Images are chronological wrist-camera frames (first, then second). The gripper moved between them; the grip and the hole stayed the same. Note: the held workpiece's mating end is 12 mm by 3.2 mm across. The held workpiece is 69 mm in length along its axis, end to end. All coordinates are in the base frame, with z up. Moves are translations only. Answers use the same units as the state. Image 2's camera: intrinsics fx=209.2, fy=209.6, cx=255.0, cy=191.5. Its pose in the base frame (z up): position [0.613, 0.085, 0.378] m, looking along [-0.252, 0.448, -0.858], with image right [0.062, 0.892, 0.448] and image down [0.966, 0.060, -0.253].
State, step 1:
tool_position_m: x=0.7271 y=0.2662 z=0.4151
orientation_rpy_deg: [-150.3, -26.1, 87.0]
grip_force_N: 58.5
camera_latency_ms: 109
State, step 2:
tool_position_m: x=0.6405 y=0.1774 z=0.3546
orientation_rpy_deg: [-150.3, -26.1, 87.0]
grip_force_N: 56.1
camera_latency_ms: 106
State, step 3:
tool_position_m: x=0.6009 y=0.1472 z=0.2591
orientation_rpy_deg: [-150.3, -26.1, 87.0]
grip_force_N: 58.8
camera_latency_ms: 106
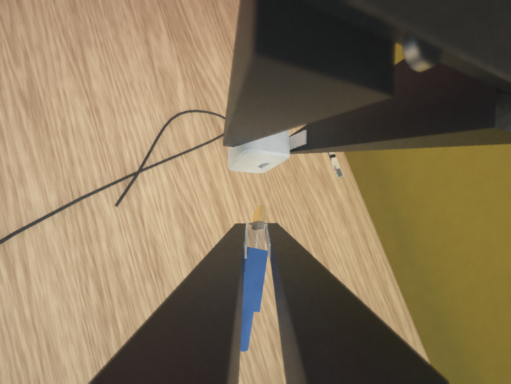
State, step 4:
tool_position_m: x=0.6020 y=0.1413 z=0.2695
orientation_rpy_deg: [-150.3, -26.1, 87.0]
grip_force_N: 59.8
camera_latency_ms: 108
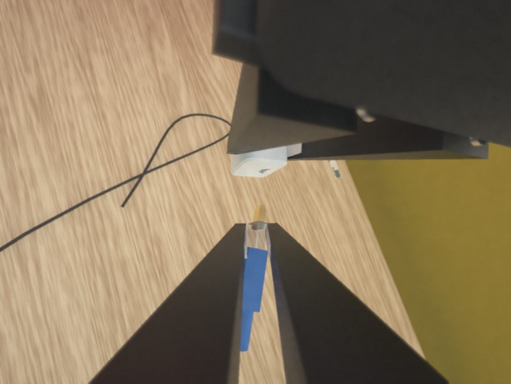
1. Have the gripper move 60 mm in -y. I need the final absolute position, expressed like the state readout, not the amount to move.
x=0.6020 y=0.0813 z=0.2695
